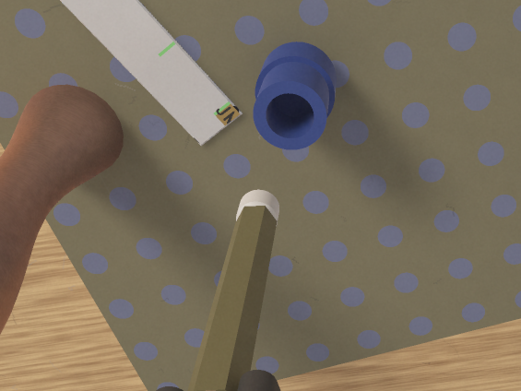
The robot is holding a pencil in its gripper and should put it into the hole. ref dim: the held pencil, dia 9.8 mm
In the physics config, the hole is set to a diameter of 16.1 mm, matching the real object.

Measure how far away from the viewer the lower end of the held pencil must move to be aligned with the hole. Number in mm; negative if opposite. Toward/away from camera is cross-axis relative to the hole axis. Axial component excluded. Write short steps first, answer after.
Leading end at [260, 205], hole at [289, 116]
Gap along the axis ≈ 71.4 mm
Pushed straight in, it lands at [286, 106]
Its miss has a component of 8.6 px toward the viewer
Scale that way ≈ 2.8 px/mm
Offset = 8.6 / 2.8 = 3.1 mm
Answer: +3.1
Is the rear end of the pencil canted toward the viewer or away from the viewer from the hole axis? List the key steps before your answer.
Leading end at [260, 205]
50 mm back along its center line: [233, 321]
If it were straight, that would be at [228, 327]
The difference has a component of 7.3 px toward the viewer
At about 4.22 px/mm, that's 7.3 / 4.22 = 1.7 mm
Its rear end leans asin(1.7 / 50) = 2° that way, so its leading end points away from the viewer
Answer: Toward
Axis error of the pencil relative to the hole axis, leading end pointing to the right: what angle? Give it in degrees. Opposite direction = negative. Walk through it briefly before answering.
Leading end at [260, 205]
50 mm back along its center line: [233, 321]
If it were straight, that would be at [228, 327]
The difference has a component of 3.5 px to the right
At about 5.34 px/mm, that's 3.5 / 5.34 = 0.7 mm
Its rear end leans asin(0.7 / 50) = 1° that way, so its leading end points to the left
Answer: -1
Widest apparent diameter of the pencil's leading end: 32 px
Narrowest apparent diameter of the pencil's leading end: 28 px
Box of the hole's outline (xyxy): [265, 93, 313, 138]
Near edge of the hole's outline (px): [295, 94]
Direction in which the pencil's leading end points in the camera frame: [-0.06, -0.45, 0.89]
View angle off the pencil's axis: 27 degrees
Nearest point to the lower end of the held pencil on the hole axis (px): [265, 218]
